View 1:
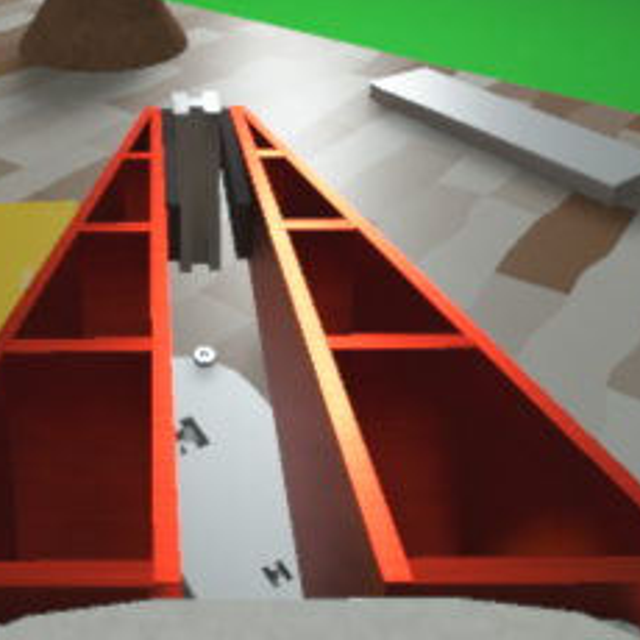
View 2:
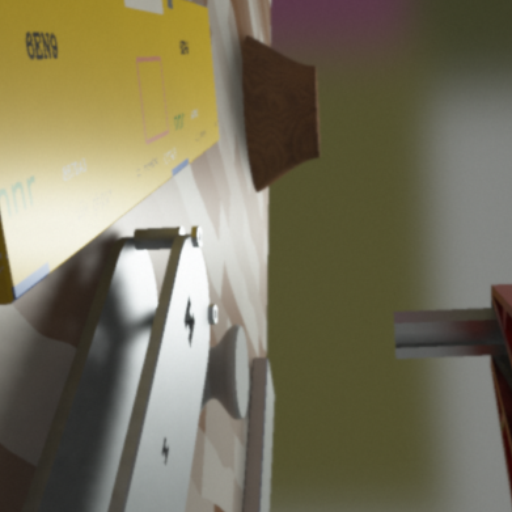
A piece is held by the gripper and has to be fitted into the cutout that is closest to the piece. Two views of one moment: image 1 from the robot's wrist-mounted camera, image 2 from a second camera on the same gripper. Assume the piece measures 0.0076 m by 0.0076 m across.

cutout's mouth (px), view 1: (182, 436)
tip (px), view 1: (199, 258)
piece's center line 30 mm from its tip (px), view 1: (195, 110)
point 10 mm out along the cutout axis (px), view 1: (182, 394)
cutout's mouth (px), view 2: (189, 321)
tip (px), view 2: (394, 334)
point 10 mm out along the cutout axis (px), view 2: (235, 319)
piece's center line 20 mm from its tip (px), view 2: (493, 331)
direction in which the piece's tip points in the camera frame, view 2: [-0.99, 0.05, 0.11]
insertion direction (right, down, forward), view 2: [-1.00, 0.04, 0.04]
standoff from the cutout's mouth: 44 mm
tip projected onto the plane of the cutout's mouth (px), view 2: (186, 342)
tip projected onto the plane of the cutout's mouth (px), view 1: (199, 456)

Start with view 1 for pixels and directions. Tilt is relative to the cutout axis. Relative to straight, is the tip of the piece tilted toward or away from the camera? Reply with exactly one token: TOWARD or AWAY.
AWAY

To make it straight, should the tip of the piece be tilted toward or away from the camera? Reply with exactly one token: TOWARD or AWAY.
TOWARD

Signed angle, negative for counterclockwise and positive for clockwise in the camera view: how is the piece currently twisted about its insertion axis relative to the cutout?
26°

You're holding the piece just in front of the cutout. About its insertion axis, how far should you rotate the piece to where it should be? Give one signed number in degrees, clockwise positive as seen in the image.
-26°

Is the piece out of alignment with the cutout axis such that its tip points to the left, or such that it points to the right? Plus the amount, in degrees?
right, 1°

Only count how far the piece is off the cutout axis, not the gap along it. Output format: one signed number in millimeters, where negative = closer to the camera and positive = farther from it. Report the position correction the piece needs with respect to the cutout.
5

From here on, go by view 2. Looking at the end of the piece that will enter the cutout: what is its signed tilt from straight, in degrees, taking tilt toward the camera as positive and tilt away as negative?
-4°
